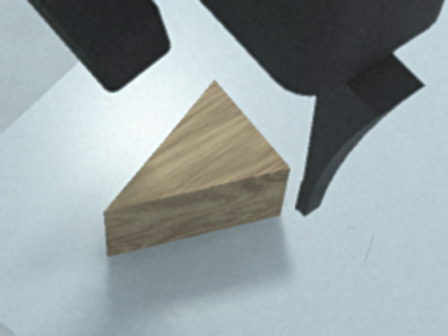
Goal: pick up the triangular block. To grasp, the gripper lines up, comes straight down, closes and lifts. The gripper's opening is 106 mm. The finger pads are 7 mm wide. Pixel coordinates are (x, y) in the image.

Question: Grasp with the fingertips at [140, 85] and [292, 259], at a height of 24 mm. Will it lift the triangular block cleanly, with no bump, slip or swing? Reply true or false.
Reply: true
